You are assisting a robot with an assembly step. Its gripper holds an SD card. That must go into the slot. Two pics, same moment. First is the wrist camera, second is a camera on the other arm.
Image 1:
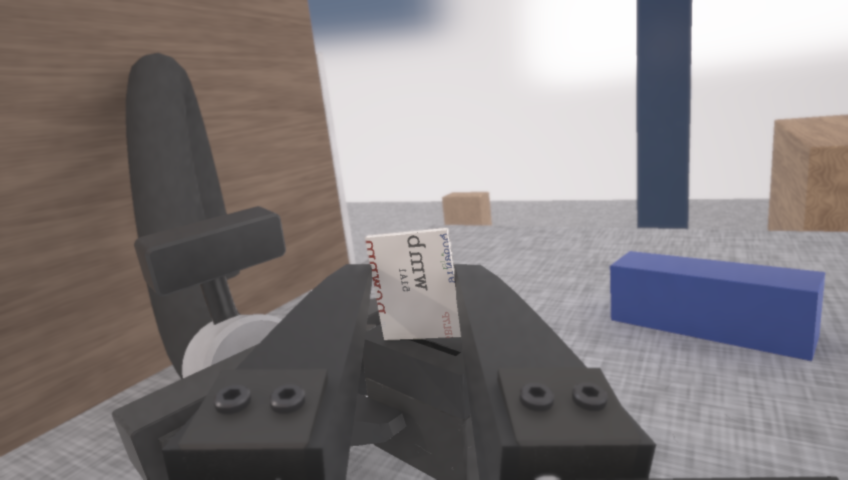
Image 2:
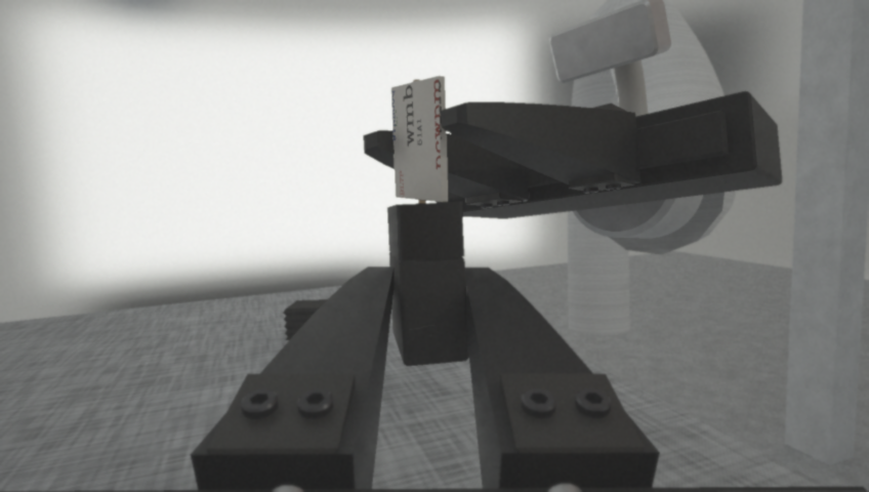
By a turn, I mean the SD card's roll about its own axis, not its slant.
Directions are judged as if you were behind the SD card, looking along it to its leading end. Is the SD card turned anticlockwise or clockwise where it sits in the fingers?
clockwise
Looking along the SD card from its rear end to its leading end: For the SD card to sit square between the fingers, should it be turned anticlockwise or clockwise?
anticlockwise
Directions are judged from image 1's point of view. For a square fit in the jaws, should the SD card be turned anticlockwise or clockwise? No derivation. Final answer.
anticlockwise
